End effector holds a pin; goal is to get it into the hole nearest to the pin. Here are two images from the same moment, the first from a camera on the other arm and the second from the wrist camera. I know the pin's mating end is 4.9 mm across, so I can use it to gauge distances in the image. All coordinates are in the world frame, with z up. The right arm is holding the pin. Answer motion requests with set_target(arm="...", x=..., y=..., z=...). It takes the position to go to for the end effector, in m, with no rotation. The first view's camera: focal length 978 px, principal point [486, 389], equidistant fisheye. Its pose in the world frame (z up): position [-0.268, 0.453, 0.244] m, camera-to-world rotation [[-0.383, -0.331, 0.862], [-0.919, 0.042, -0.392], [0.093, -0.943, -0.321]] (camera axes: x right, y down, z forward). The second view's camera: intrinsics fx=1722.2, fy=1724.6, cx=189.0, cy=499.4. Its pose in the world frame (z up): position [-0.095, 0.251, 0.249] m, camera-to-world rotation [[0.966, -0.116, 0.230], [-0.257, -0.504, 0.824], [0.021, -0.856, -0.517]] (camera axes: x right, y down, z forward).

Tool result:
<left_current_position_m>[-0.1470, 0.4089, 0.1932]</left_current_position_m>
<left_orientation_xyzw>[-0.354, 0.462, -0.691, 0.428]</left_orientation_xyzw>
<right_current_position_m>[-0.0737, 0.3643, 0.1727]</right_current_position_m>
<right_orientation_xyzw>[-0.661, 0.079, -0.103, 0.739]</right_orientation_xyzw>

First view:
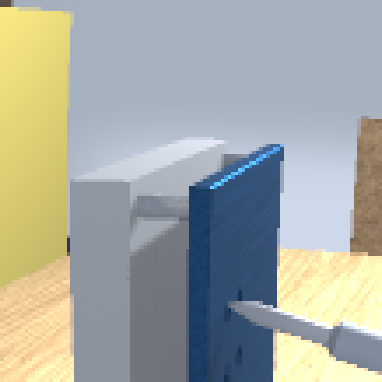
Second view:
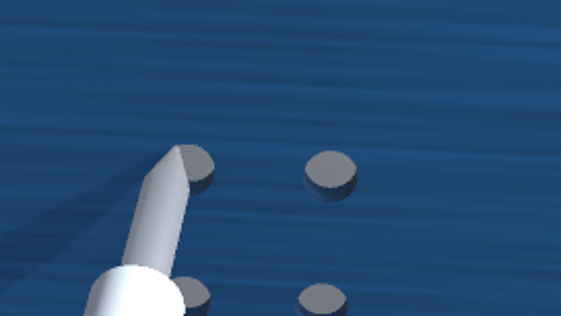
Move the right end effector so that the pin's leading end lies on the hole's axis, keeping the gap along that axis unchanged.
set_target(arm="right", x=-0.0724, y=0.3639, z=0.1703)
